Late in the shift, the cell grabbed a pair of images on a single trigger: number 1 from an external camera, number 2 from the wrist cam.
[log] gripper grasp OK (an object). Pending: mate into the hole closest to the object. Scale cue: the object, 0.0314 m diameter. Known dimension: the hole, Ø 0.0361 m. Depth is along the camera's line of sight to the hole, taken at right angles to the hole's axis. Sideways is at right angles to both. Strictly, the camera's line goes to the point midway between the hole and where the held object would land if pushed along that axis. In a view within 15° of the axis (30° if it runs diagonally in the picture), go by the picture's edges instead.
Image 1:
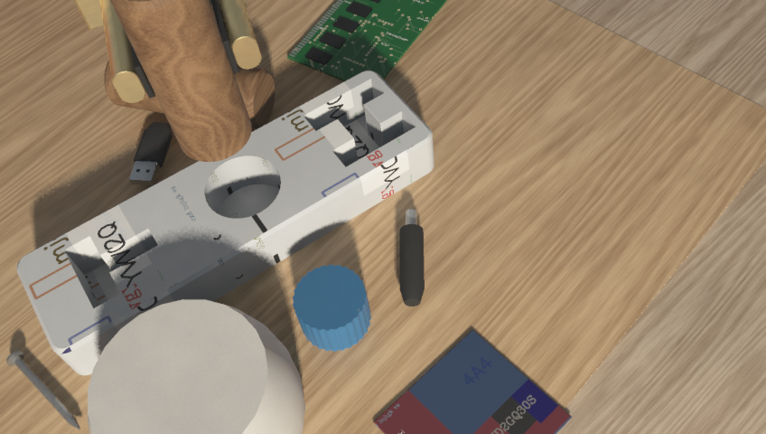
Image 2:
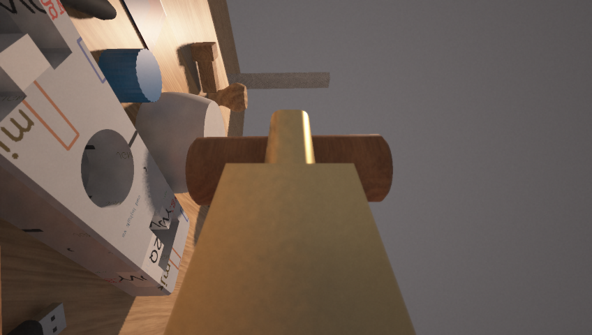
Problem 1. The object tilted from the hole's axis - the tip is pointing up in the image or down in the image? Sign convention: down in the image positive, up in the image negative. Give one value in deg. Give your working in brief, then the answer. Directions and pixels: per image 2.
Tip at (196, 171)
50 mm back along its center line: (304, 169)
If it were straight, that would be at (304, 169)
The difference has a component of 0.0 px down in the image
At about 2.16 px/mm, that's 0.0 / 2.16 = 0.0 mm
Its rear end leans asin(0.0 / 50) = 0° that way
=> 0
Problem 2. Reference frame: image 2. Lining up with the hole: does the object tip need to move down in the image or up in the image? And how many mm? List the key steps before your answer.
Tip at (196, 171), hole at (111, 168)
Gap along the axis ≈ 38.2 mm
Pushed straight in, it lands at (113, 172)
Its miss has a component of 3.9 px down in the image
Scale that way ≈ 2.18 px/mm
Offset = 3.9 / 2.18 = 1.8 mm
=> Up, 1.8 mm
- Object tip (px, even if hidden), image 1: (216, 135)
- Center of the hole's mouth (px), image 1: (242, 186)
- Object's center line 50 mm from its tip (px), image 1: (181, 50)
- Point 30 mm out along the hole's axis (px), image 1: (226, 146)
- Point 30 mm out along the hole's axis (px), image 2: (177, 167)
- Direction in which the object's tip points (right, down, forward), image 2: [-1.00, 0.02, -0.01]
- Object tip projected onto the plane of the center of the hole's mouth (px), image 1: (238, 187)
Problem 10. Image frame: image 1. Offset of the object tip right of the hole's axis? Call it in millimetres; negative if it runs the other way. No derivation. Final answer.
-2.2
